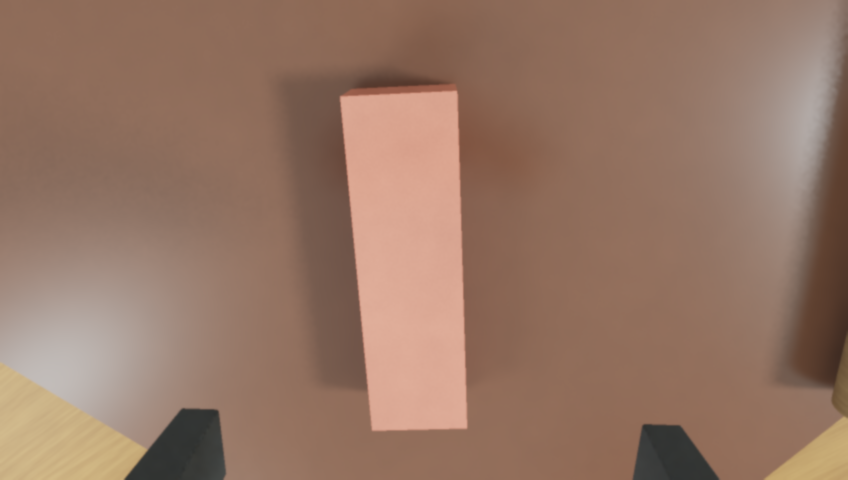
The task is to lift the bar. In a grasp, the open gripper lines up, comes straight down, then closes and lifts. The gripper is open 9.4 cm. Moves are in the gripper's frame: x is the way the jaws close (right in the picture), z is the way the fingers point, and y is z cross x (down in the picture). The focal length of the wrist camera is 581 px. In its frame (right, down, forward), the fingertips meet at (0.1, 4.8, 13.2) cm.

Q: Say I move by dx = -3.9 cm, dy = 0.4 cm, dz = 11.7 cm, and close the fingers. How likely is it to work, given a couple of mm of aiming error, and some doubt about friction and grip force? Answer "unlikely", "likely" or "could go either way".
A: unlikely

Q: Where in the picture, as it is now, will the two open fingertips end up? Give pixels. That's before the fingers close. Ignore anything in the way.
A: (230, 262) and (453, 268)
